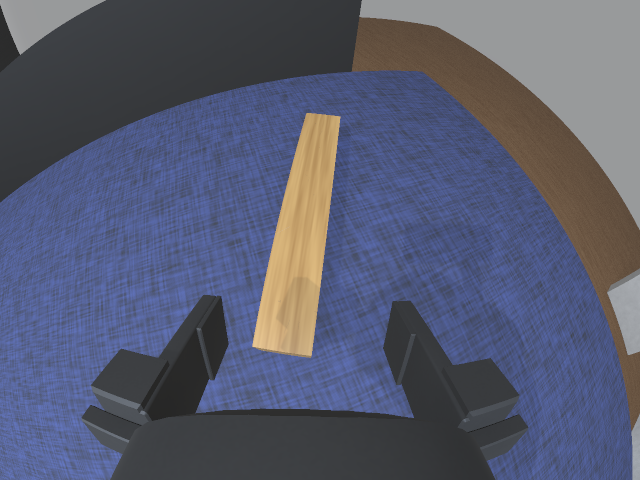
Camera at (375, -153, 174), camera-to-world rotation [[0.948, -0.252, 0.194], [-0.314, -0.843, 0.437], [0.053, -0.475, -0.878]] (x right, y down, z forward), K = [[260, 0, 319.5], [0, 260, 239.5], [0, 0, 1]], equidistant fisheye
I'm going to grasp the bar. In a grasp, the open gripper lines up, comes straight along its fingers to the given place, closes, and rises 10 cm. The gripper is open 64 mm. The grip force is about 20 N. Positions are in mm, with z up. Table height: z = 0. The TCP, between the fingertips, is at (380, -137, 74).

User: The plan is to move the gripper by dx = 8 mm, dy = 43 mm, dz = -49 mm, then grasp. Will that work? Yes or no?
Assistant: Yes

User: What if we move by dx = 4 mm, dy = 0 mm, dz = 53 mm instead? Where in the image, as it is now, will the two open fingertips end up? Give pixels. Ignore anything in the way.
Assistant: (172, 266) and (469, 274)

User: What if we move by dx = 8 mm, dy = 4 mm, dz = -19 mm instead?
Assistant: (252, 317) and (388, 319)
